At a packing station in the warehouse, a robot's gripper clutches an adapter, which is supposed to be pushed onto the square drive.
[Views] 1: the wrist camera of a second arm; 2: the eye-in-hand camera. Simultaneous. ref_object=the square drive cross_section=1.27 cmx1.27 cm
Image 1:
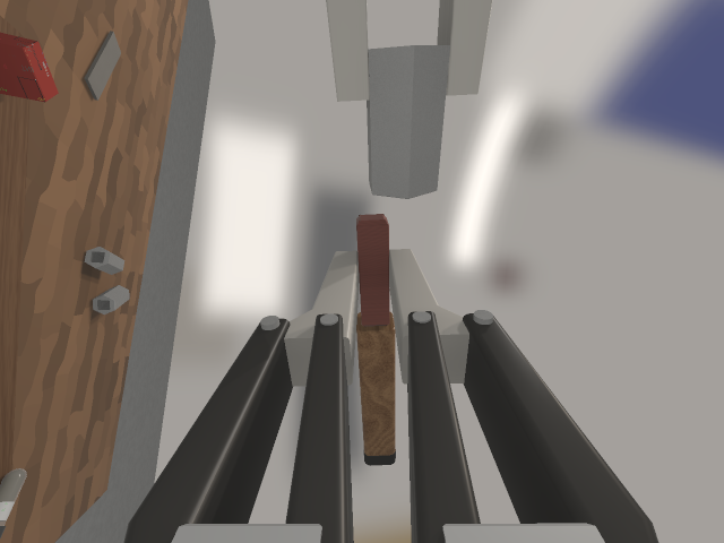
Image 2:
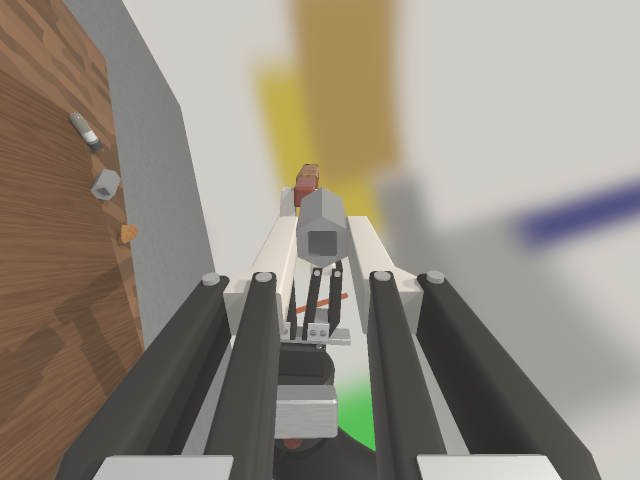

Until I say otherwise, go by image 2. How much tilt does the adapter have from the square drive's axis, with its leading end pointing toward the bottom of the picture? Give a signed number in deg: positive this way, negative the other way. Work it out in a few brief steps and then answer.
Leading end at [322, 208]
30 mm back along its center line: [322, 231]
If it were straight, that would be at [322, 223]
The difference has a component of 8.4 px toward the bottom of the picture
At about 1.96 px/mm, that's 8.4 / 1.96 = 4.3 mm
Its back end leans asin(4.3 / 30) = 8° that way, so its leading end points toward the top of the picture
Final answer: -8
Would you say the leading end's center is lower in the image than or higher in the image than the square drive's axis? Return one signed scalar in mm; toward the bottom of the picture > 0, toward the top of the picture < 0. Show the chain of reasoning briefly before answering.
Leading end at [322, 208], square drive at [303, 197]
Gap along the axis ≈ 11.9 mm
Pushed straight on, it lands at [321, 204]
Its miss has a component of 6.8 px toward the bottom of the picture
Scale that way ≈ 1.58 px/mm
Offset = 6.8 / 1.58 = 4.3 mm
Final answer: 4.3
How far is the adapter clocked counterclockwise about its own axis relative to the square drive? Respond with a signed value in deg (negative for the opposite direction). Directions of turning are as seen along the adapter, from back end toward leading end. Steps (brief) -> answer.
Across its leading end, its midline runs from [302, 209] to [341, 208]
Matched to the square drive, that would run from [302, 208] to [341, 209]
So it's rolled about 2° counterclockwise
Final answer: 2
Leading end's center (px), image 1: [401, 187]
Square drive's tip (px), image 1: [371, 217]
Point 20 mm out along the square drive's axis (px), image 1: [370, 164]
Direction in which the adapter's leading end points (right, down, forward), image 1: [0.04, 0.84, 0.54]
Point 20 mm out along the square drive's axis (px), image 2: [301, 204]
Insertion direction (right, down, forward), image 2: [0.00, -0.34, 0.94]
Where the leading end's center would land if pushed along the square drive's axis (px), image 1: [401, 218]
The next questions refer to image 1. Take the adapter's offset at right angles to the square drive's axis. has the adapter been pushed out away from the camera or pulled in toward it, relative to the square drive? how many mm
pulled in toward the camera, 3.1 mm
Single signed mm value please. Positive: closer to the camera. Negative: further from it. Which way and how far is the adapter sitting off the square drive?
3.1
